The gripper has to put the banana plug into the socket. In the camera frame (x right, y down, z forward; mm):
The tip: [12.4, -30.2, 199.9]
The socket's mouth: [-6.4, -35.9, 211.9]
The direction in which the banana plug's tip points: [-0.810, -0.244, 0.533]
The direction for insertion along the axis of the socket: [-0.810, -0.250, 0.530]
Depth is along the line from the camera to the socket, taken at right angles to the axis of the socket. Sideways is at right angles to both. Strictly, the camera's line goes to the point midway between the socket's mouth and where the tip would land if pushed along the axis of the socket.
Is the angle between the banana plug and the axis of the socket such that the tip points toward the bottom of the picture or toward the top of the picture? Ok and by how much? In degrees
0 degrees

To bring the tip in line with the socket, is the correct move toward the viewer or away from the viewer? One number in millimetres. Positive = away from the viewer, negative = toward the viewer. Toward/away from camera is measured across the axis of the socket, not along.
-0.3

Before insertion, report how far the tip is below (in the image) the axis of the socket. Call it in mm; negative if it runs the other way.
-0.1
